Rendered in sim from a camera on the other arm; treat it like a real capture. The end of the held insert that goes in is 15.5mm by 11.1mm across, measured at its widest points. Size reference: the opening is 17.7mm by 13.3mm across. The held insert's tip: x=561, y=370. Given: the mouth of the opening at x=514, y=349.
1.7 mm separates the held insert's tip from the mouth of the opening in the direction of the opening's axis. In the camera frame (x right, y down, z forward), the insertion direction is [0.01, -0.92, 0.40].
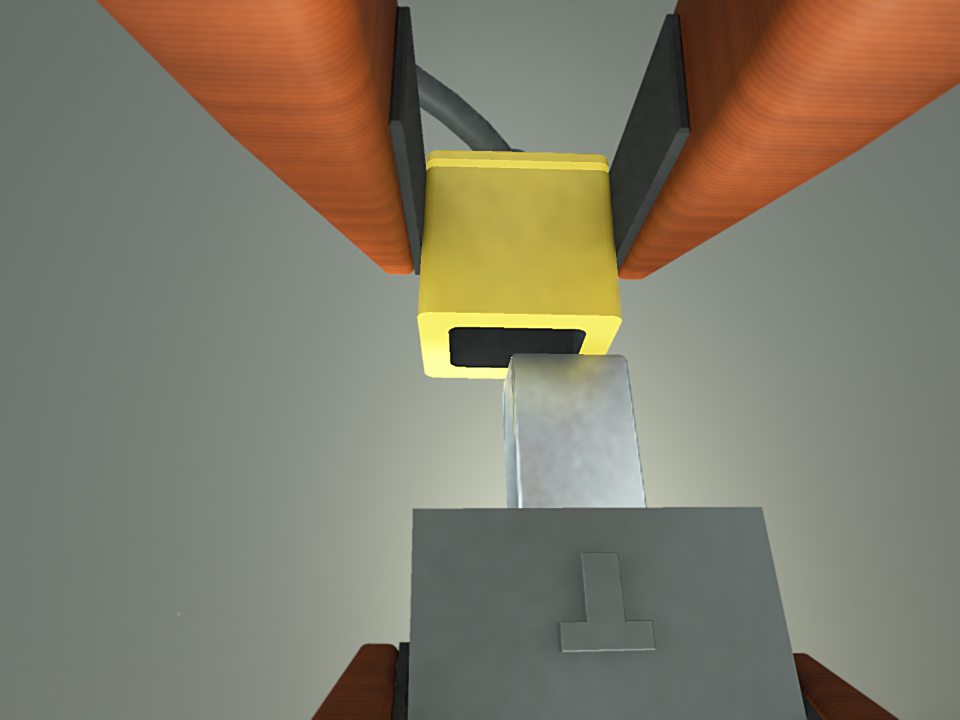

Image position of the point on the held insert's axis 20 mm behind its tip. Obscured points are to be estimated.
x=573, y=516
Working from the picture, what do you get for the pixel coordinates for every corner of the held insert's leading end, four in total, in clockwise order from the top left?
x=513, y=353, x=624, y=354, x=604, y=386, x=504, y=385
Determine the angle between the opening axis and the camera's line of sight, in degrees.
65.5
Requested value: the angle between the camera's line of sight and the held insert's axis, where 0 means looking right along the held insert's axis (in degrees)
65.7
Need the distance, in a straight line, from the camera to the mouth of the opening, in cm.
8.7 cm
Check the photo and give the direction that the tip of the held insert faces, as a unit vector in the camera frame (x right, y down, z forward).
[-0.02, -0.90, 0.43]
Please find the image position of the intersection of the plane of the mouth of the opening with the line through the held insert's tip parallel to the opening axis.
x=561, y=359
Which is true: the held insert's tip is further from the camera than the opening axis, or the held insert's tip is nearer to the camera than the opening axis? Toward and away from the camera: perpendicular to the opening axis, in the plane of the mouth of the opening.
further
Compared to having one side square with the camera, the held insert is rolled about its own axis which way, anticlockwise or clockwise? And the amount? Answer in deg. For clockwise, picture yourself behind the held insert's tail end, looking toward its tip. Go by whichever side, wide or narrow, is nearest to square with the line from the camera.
12.8 degrees clockwise
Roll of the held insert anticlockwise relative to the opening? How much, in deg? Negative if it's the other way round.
-3.1
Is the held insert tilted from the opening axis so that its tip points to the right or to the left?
left
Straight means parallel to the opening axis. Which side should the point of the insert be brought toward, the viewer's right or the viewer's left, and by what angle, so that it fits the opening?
The viewer's right, 2.2°
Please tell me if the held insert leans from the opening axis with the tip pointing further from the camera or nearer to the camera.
further
